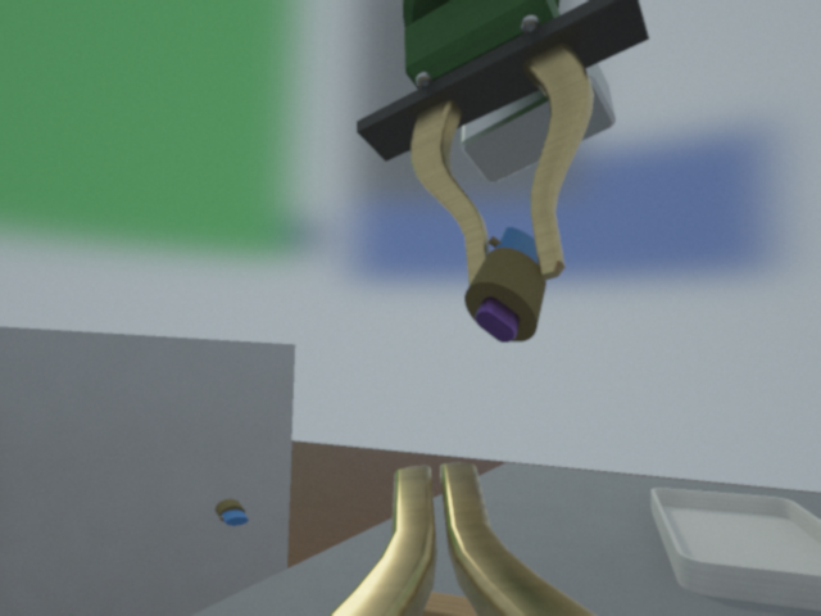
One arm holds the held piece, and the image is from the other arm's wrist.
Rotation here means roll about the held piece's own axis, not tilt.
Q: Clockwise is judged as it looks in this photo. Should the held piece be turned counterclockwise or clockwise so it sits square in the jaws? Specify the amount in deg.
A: Clockwise, 30°

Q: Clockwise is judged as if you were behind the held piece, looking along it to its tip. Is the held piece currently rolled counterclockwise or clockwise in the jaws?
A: Clockwise
